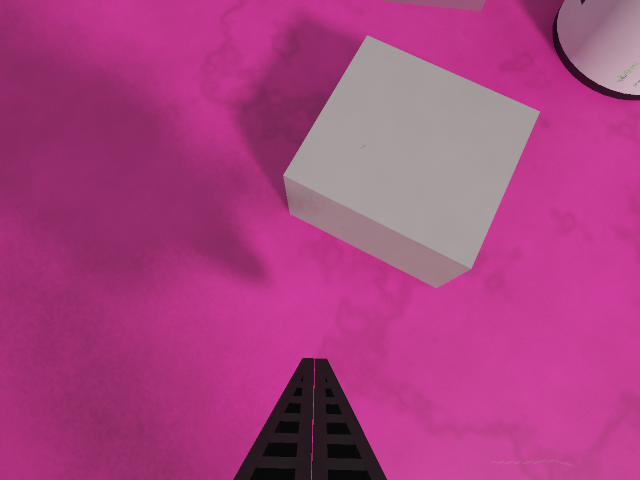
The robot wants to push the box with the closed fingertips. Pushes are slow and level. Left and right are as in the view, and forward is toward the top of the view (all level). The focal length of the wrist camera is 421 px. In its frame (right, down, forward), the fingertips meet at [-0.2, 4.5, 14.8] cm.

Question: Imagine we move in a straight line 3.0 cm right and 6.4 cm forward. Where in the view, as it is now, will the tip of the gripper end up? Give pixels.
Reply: [390, 196]

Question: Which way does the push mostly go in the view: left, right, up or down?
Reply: up

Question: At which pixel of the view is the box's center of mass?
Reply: [403, 167]

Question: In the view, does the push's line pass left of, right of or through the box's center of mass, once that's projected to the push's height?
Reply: Through it

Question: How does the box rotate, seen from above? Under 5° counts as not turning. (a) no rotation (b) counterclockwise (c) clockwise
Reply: a
